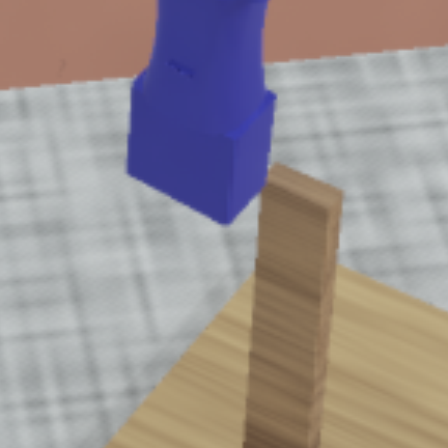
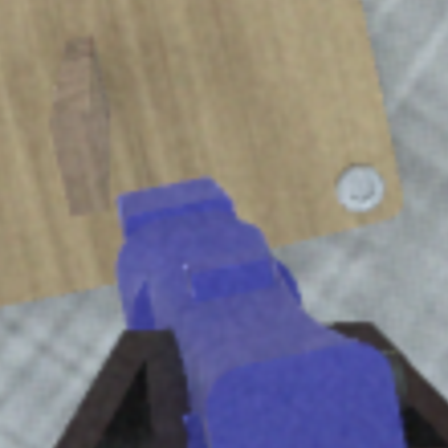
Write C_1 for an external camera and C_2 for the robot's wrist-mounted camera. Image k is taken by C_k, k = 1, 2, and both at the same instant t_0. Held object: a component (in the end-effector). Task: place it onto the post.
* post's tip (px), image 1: [302, 185]
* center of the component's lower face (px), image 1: [195, 178]
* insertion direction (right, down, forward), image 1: [-0.02, 0.73, 0.68]
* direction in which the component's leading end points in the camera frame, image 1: [-0.05, 0.67, 0.74]
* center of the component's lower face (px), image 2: [178, 261]
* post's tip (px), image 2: [79, 164]
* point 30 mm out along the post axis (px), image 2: [73, 236]
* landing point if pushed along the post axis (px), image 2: [177, 259]
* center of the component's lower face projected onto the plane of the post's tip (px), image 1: [195, 183]

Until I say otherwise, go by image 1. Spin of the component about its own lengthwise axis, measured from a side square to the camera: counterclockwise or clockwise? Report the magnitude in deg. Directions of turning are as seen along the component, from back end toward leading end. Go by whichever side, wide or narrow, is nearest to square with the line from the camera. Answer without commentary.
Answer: 29 degrees clockwise

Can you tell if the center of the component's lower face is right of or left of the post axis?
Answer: left

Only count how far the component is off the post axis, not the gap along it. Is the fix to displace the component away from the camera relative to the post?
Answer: Yes

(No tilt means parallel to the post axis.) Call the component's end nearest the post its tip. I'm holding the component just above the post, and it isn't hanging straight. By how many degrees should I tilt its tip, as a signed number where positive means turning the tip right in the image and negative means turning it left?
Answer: 2°

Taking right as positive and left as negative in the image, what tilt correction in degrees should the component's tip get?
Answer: 2°

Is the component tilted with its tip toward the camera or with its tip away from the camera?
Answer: It's tilted 5° with its tip away from the camera.

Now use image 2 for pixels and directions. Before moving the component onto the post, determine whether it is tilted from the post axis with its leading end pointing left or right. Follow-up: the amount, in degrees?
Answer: 2 degrees left

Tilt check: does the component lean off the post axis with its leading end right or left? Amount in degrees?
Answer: 2 degrees left
